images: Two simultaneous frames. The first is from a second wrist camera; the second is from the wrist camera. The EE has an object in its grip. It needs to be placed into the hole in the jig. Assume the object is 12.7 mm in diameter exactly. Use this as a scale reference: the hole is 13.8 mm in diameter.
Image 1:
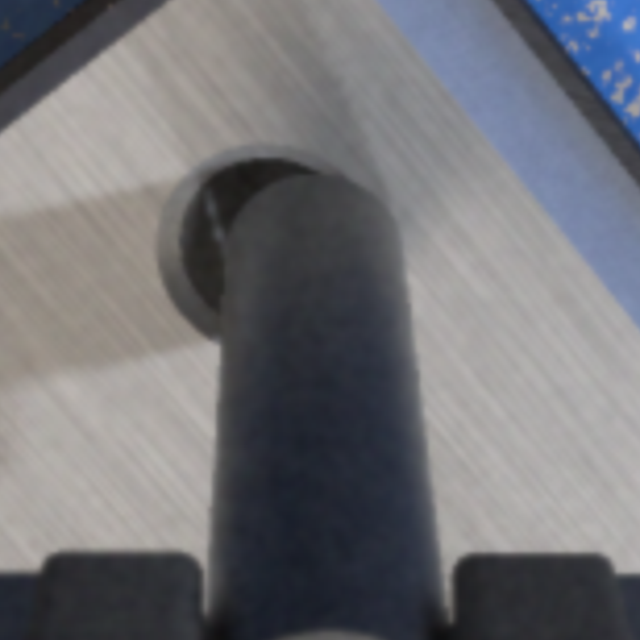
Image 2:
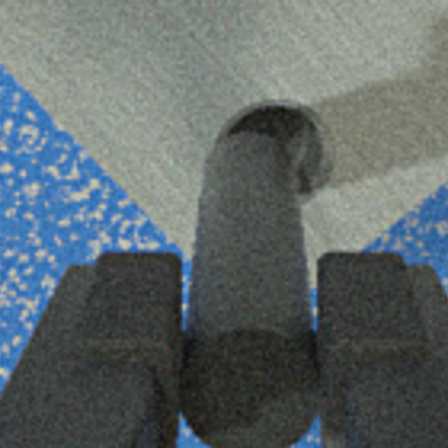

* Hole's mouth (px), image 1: (268, 253)
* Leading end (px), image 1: (314, 256)
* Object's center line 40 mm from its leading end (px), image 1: (324, 554)
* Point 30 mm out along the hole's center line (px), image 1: (203, 419)
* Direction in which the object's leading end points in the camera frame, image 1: [0.00, -0.37, 0.93]
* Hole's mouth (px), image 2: (274, 157)
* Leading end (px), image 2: (249, 178)
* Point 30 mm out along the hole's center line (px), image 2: (312, 259)
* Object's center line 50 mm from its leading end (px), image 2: (249, 356)
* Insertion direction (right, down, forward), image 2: [-0.12, -0.28, 0.95]
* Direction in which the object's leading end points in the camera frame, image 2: [0.00, -0.21, 0.98]
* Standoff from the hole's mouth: 4 mm
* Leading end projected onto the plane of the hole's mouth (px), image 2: (246, 167)
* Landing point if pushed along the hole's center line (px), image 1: (320, 238)
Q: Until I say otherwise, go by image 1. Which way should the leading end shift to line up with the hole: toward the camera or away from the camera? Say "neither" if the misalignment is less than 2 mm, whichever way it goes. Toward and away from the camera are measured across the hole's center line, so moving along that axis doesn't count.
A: Away
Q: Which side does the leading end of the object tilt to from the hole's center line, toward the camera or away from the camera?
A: Toward
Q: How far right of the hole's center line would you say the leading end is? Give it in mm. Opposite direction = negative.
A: 3
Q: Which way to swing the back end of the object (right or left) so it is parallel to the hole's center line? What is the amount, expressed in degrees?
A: Left, 8°
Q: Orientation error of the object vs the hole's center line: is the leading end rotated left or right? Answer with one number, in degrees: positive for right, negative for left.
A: -8
